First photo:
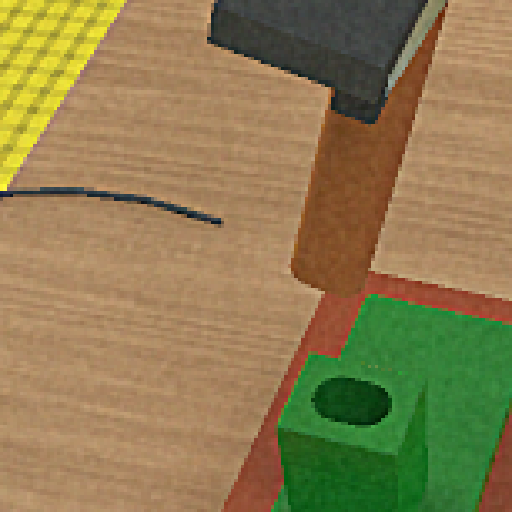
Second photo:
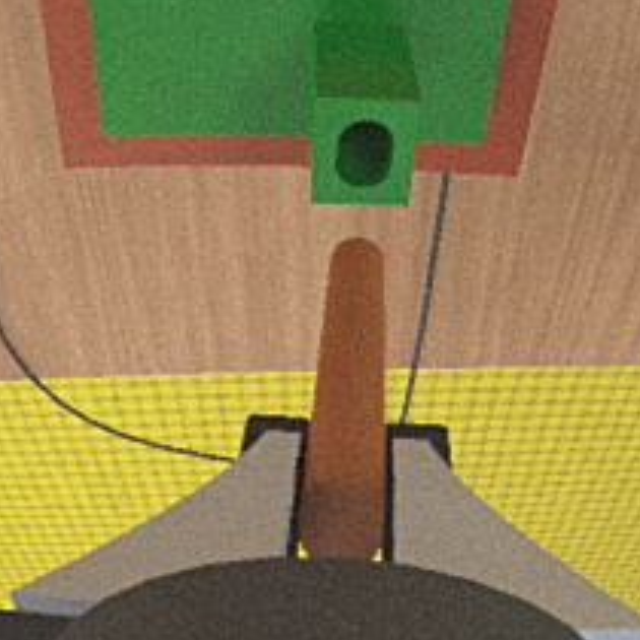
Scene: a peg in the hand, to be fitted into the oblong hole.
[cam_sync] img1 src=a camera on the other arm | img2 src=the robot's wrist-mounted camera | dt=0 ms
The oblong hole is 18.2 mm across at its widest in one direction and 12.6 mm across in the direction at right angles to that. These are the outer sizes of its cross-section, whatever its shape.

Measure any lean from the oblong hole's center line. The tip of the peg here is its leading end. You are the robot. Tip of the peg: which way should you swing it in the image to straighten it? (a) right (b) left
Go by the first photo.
a
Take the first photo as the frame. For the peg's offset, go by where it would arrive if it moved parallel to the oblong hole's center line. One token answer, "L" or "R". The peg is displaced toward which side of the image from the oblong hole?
L
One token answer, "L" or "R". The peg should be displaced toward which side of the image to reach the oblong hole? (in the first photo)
R
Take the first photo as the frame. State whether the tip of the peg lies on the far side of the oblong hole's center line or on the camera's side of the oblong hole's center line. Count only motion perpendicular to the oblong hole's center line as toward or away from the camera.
Far side
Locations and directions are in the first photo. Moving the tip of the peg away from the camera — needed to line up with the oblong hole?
No
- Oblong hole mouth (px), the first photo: (351, 401)
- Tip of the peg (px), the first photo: (328, 273)
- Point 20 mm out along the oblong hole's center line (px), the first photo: (346, 343)
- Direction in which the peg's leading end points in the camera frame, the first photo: [-0.21, 0.62, 0.76]
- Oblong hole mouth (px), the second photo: (364, 154)
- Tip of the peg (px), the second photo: (356, 275)
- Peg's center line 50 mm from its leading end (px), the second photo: (347, 434)
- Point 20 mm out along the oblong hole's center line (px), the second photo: (370, 206)
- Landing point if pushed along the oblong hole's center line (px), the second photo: (347, 169)
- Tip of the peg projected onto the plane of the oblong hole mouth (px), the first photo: (339, 385)
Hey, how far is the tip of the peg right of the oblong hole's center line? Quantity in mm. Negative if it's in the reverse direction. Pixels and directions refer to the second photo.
-4.0
